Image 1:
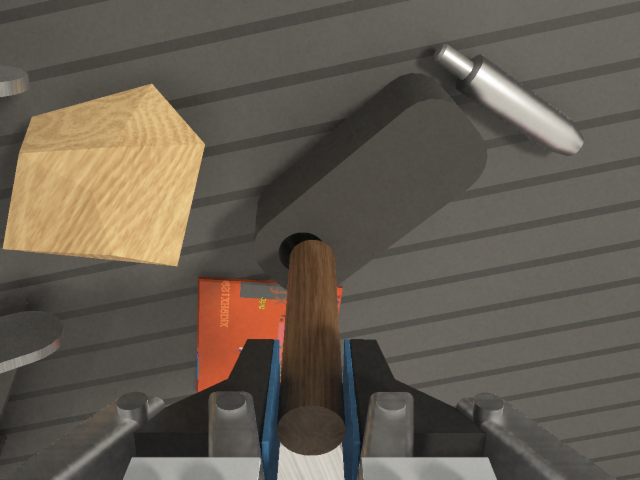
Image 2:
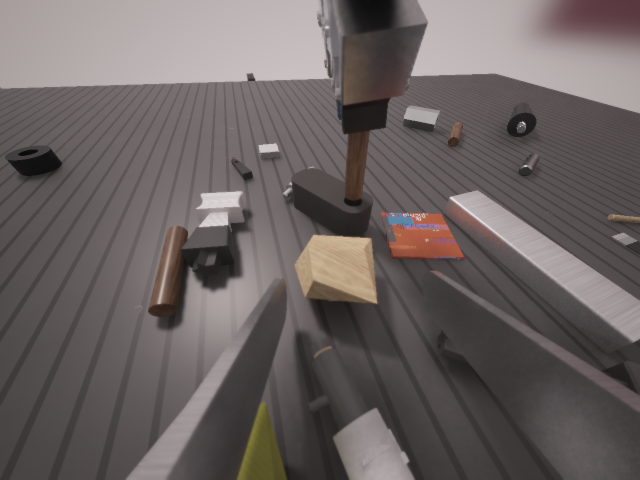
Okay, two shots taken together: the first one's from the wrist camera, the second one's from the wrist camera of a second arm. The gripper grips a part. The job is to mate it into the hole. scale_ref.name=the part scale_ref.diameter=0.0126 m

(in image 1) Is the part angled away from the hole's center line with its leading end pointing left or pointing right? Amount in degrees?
Right, 2.4°

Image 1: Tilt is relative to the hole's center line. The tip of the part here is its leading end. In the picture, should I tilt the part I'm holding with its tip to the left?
Yes

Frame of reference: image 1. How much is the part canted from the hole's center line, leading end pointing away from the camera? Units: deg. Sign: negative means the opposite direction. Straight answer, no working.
+2.1

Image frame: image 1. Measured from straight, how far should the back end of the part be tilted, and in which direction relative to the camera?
2.1°, away from the camera
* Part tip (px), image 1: [312, 259]
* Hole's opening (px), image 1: [302, 253]
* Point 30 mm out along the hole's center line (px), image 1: [305, 318]
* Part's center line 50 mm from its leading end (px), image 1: [311, 384]
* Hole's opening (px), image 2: [353, 200]
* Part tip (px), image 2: [353, 194]
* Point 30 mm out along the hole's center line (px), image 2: [357, 162]
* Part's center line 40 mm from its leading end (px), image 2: [358, 140]
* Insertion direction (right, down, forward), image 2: [-0.04, 0.72, 0.70]
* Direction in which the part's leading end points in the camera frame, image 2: [-0.01, 0.68, 0.73]
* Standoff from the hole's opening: 0.003 m
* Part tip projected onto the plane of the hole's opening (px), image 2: [352, 198]
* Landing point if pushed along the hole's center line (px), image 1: [311, 253]
